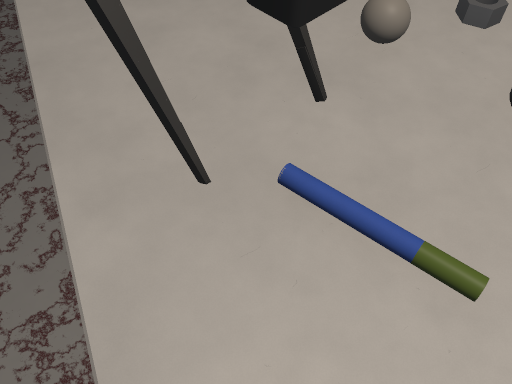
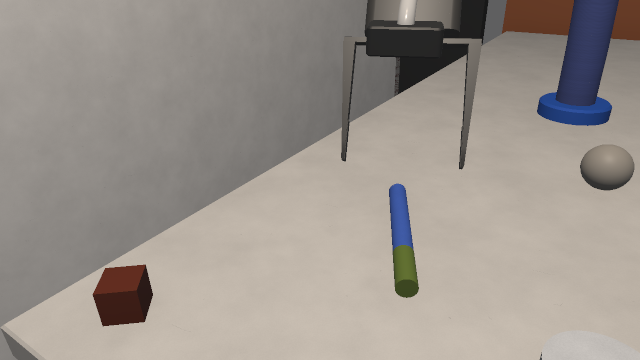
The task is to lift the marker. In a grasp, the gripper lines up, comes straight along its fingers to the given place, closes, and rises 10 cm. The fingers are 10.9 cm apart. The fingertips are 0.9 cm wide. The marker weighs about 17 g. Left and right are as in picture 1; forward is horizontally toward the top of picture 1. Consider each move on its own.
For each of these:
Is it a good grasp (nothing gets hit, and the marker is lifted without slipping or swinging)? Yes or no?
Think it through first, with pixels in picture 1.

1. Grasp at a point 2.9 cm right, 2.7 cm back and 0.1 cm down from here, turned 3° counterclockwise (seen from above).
Open fingertips: [257, 221] and [361, 127]
Their height above the table: 2.7 cm
Way in: clear.
Between the pads: nothing. They close 1.0 cm short of it.
Answer: No

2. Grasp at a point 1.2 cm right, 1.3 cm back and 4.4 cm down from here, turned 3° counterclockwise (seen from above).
Open fingertips: [230, 241] and [326, 155]
Their height above the table: -1.6 cm
Way in: a finger hits the table at [312, 130].
Answer: No
